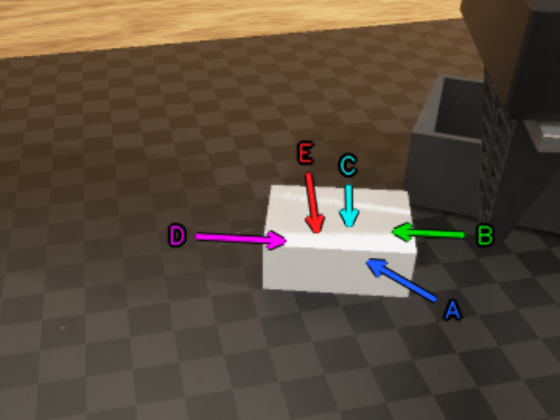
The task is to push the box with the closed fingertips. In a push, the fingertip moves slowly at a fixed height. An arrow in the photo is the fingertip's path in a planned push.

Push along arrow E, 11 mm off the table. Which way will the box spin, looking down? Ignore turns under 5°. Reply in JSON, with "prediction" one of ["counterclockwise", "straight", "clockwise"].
{"prediction": "counterclockwise"}
